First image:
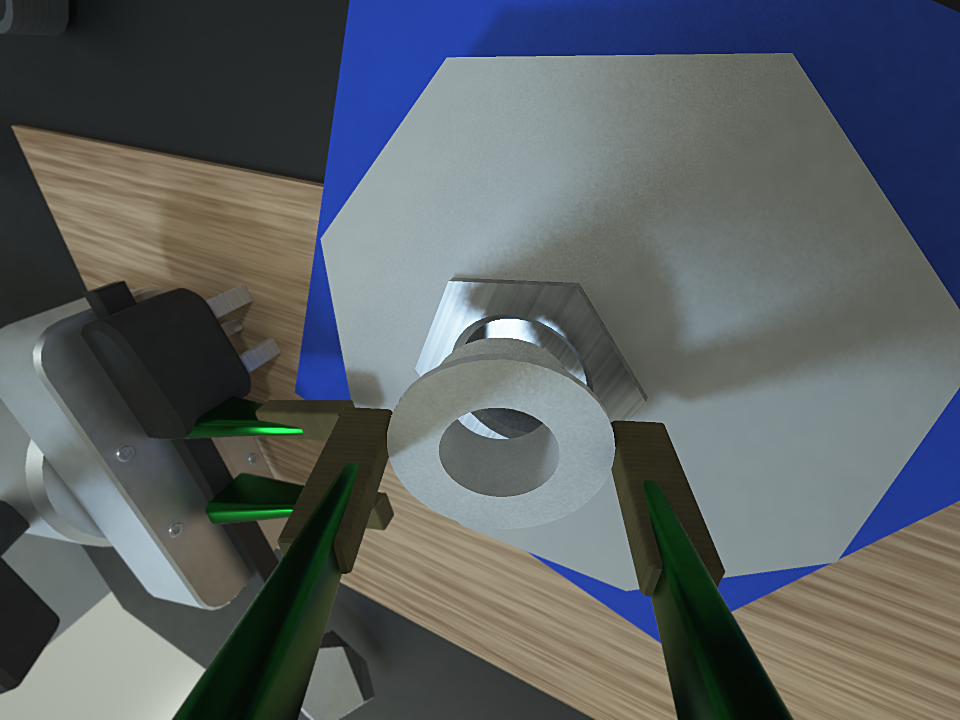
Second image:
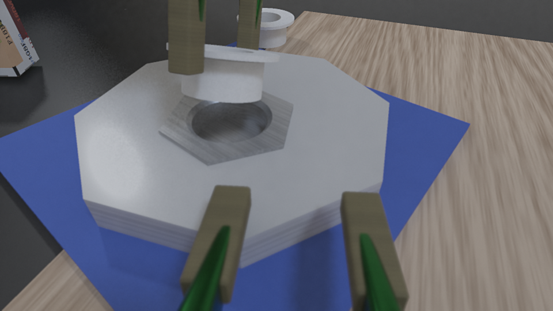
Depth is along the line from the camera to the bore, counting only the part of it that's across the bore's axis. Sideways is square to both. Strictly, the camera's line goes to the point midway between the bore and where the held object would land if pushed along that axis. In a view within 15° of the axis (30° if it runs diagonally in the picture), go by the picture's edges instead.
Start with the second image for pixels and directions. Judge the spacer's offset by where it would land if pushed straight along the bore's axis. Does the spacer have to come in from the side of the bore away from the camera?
Yes

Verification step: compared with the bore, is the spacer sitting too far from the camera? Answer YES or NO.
YES

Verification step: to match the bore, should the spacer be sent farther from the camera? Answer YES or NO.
NO

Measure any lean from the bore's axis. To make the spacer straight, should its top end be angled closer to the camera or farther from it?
It should be angled closer to the camera.

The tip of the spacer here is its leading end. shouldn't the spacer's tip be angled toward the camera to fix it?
no

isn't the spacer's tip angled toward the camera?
yes

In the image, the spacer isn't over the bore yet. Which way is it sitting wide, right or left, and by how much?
Left, 2.1 mm

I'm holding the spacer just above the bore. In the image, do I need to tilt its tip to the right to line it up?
Yes

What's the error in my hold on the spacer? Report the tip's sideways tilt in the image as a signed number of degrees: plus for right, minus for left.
-9°

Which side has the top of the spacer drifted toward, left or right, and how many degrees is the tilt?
Right, 9°
